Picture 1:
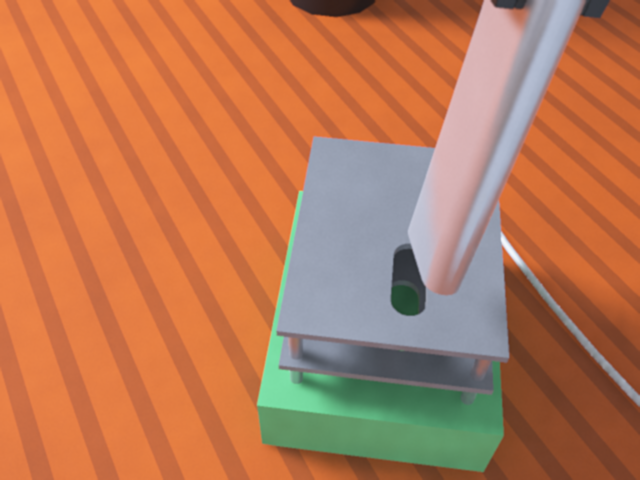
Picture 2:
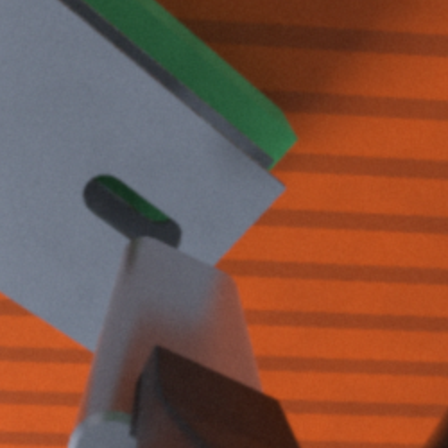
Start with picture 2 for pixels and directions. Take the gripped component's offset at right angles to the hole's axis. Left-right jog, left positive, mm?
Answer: 12 mm
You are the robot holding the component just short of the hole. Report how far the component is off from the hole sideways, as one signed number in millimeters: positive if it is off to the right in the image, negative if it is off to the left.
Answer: +12 mm
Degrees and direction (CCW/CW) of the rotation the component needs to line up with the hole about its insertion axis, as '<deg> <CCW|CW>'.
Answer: 13 CW
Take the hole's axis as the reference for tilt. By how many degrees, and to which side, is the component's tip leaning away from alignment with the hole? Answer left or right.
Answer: 2 degrees, right
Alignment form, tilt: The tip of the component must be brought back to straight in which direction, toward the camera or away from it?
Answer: The tip must be brought back 10° toward the camera.
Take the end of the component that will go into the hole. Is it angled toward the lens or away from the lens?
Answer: Away from the lens
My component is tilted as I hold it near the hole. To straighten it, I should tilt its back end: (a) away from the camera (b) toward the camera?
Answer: a
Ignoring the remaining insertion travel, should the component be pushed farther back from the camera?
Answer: No.
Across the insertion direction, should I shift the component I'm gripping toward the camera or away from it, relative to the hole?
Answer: I should shift it toward the camera.
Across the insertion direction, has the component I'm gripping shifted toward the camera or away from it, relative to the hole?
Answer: It has shifted away from the camera.
